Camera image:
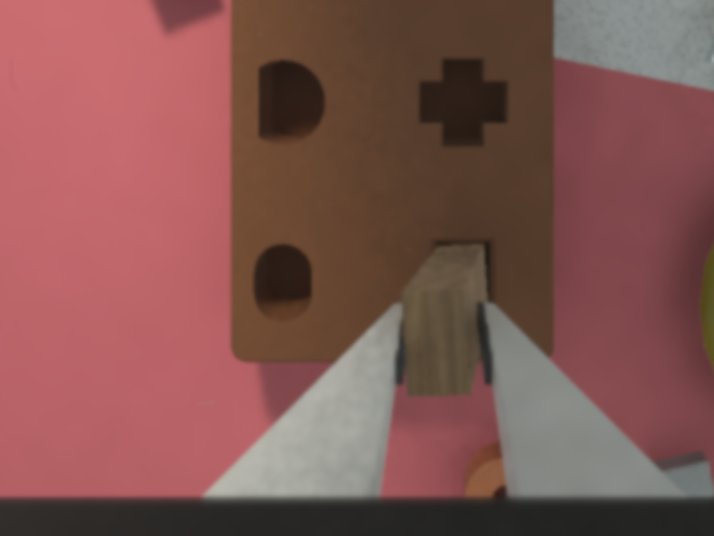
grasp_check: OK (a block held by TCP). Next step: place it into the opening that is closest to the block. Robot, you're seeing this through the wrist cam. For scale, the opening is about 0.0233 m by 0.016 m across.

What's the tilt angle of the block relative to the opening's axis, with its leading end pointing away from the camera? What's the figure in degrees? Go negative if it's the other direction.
7
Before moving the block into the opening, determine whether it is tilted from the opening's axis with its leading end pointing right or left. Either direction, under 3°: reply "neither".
Right
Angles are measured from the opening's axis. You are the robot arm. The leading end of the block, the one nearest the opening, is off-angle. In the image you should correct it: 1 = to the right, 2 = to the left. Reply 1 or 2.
2
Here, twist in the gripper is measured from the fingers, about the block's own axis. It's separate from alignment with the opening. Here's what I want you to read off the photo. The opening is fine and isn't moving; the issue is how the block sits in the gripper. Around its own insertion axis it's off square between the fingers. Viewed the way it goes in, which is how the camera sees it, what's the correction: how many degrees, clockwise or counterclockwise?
4 degrees clockwise
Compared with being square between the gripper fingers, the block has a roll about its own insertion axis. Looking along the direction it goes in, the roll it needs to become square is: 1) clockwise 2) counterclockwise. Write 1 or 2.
1
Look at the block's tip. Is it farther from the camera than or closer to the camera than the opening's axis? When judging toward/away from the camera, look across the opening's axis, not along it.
Closer
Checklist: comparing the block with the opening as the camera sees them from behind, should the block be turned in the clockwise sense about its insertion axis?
Yes
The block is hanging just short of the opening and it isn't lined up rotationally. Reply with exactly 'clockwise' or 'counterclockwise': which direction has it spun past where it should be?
counterclockwise
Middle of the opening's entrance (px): [463, 282]
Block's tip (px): [463, 282]
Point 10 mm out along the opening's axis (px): [464, 295]
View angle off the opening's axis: 18°
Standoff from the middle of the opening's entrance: 10.8 mm
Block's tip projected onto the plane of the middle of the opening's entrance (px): [462, 270]
